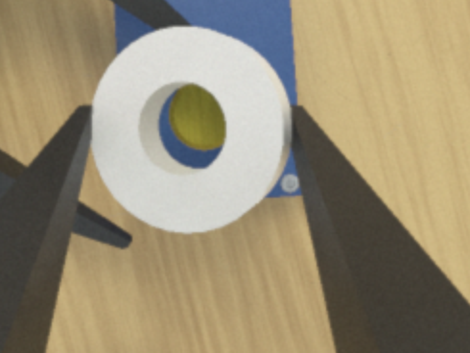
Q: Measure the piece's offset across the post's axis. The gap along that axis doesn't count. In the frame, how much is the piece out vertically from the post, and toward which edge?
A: 2.3 mm, toward the bottom edge
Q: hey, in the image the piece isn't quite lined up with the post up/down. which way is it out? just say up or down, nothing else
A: down
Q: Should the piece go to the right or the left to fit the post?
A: It should go to the right.
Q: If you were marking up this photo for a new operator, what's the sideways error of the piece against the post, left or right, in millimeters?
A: Left, 1.9 mm
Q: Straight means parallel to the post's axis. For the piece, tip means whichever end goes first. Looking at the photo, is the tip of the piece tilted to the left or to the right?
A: To the right.
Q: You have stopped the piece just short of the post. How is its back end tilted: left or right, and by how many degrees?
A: Left, 18°
